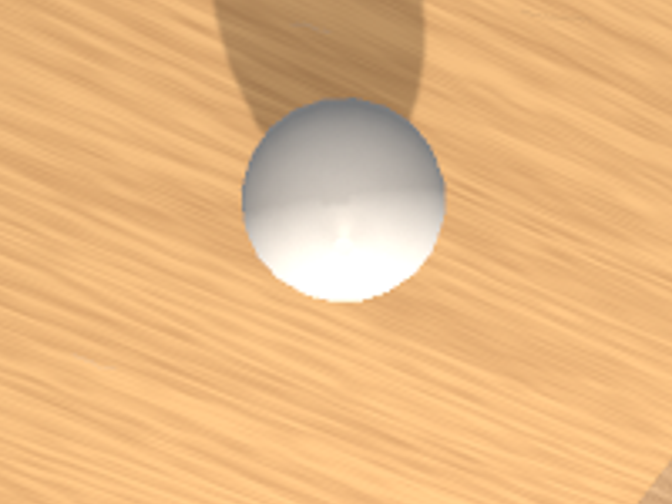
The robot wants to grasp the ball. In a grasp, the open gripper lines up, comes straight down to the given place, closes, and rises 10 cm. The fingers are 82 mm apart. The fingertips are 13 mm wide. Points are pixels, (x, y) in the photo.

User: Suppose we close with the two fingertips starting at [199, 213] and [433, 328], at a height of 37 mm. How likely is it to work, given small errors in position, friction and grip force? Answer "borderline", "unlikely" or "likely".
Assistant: borderline
